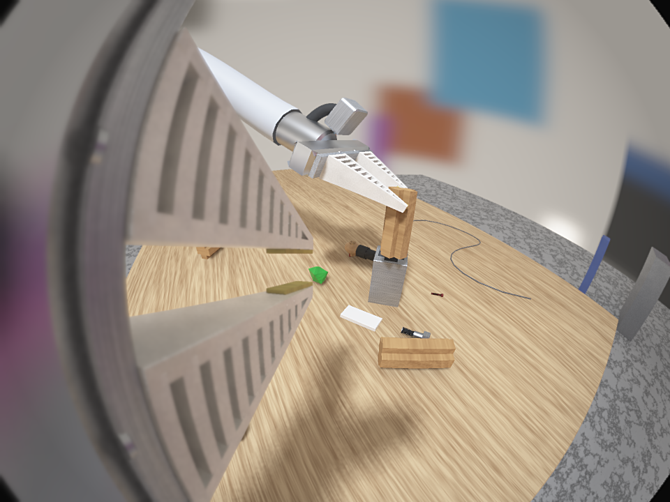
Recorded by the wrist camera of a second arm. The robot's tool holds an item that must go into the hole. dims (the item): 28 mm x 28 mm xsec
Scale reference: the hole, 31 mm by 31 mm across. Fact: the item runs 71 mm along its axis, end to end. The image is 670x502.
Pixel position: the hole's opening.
(391, 254)

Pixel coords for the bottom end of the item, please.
(393, 253)

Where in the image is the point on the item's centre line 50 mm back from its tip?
(400, 208)

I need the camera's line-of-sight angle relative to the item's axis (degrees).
69°

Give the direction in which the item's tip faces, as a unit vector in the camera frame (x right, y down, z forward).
[-0.07, 0.93, 0.37]

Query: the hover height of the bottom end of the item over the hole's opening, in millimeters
11.6 mm

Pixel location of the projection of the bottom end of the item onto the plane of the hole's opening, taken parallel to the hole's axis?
(391, 263)

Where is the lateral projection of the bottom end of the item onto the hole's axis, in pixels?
(393, 245)

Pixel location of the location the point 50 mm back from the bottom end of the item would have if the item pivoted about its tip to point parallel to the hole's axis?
(399, 210)

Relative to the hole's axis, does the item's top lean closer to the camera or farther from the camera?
Farther

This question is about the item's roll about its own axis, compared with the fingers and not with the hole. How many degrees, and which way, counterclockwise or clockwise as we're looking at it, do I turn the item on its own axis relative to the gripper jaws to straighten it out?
21 degrees counterclockwise

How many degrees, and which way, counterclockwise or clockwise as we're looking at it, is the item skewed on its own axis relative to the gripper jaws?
21 degrees clockwise

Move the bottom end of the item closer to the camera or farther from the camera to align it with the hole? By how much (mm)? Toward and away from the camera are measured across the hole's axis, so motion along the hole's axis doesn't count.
Unclear from this view: somewhere between 12.0 mm farther and 22.0 mm farther. I'd look again from closer, or from another side.
